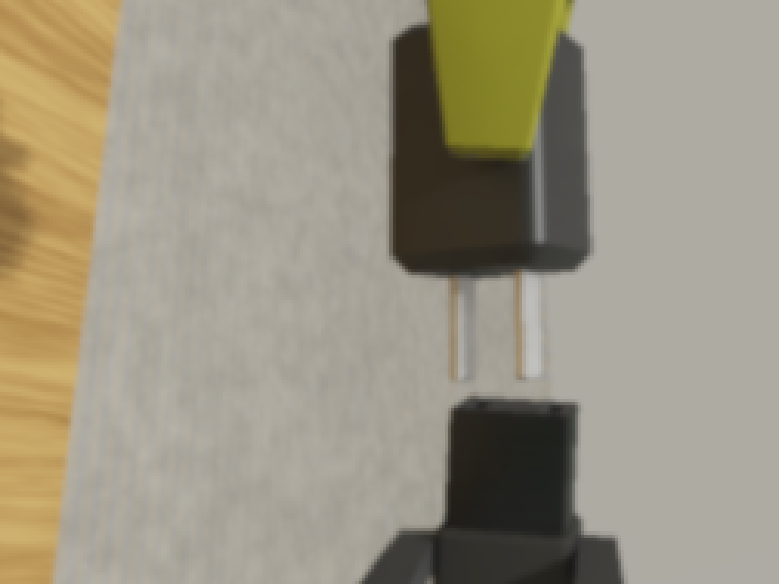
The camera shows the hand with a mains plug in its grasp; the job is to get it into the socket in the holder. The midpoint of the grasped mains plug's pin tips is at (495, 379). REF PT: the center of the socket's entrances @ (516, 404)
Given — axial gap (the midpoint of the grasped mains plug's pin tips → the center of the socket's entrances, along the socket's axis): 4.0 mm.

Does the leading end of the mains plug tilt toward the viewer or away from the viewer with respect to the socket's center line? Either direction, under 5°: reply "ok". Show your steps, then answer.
If it were straight, the mains plug would be seen about 81° from end-on
It's seen about 89° from end-on
Its rear end leans 89 - 81 = 8° away from the viewer, so its leading end points toward the viewer
Answer: toward
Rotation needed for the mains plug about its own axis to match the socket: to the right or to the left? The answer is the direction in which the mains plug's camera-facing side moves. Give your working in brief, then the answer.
Across its leading end, its midline runs from (459, 381) to (533, 378)
Matched to the socket, that would run from (455, 381) to (537, 378)
So it's rolled about 17° to the left
Answer: right
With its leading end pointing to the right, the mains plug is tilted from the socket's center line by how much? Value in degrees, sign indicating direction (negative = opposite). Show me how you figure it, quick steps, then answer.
Leading end at (495, 379)
30 mm back along its center line: (492, 206)
If it were straight, that would be at (504, 204)
The difference has a component of 12.0 px to the left
At about 5.79 px/mm, that's 12.0 / 5.79 = 2.1 mm
Its rear end leans asin(2.1 / 30) = 4° that way, so its leading end points to the right
Answer: +4
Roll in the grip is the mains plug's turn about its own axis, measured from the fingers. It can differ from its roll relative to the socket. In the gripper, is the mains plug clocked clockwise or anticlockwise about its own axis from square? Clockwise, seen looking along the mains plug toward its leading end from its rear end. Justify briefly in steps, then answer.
Across its leading end, its midline runs from (459, 381) to (533, 378)
Square in the fingers, that would run from (453, 381) to (537, 378)
So it's rolled about 26° clockwise
Answer: clockwise
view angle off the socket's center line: 79°
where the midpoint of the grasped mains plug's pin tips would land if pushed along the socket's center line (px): (494, 403)
